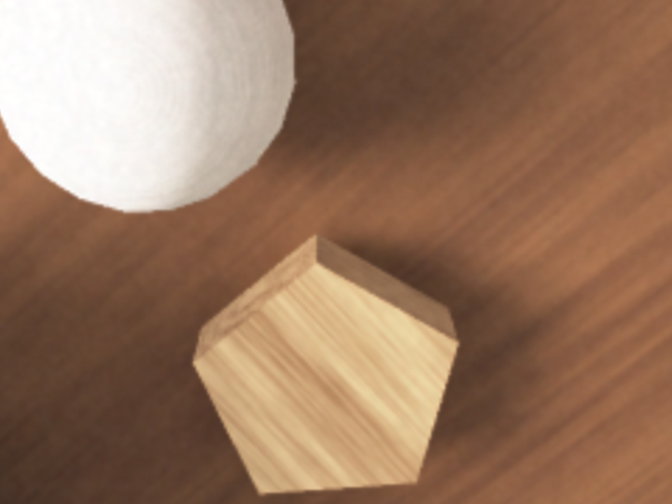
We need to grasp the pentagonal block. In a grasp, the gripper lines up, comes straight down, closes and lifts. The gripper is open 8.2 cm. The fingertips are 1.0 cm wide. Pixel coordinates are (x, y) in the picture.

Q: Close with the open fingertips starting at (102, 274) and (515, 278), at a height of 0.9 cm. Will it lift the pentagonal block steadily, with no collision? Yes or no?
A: No
